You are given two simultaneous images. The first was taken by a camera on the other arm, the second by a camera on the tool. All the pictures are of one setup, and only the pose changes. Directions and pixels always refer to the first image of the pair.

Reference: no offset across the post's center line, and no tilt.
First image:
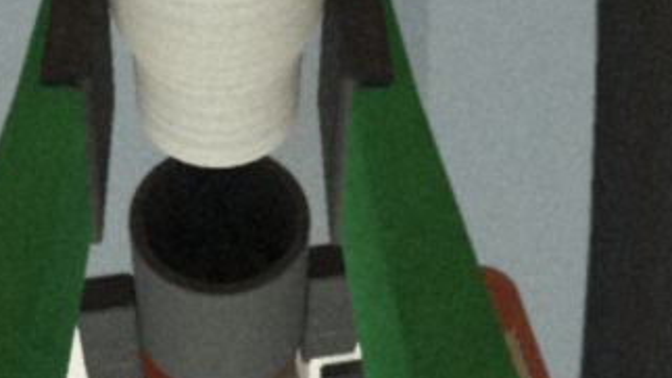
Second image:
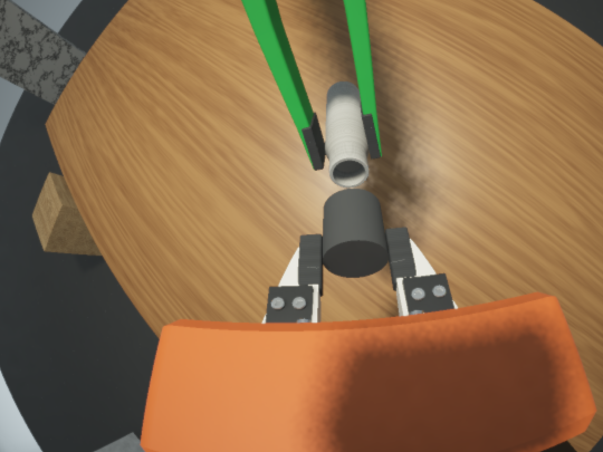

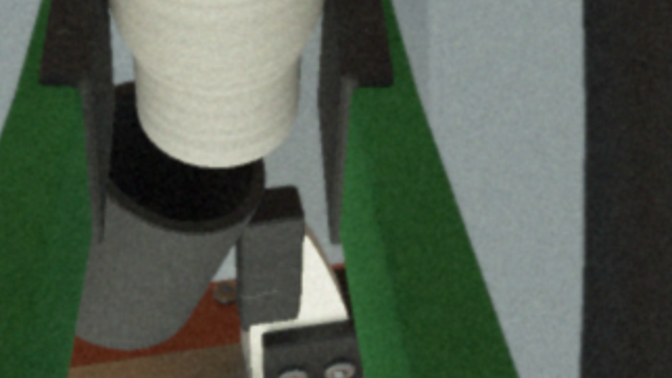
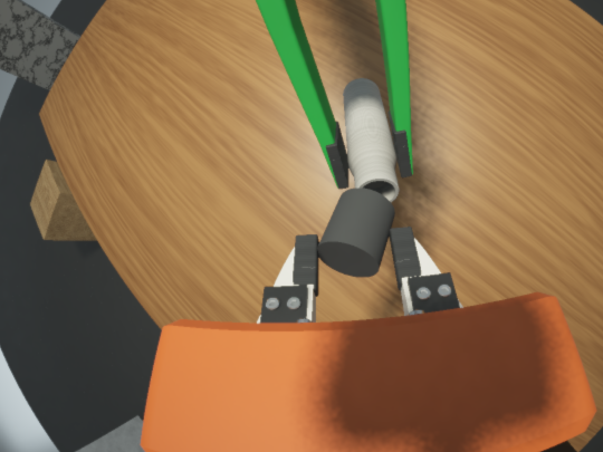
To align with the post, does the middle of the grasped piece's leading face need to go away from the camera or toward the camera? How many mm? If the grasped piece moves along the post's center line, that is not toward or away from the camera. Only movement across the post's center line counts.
Away, 1.3 mm
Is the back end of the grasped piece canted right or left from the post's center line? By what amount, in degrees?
Left, 21°
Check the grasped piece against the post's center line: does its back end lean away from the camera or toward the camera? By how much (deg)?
Toward, 3°
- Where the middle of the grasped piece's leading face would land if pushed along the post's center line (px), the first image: [173, 112]
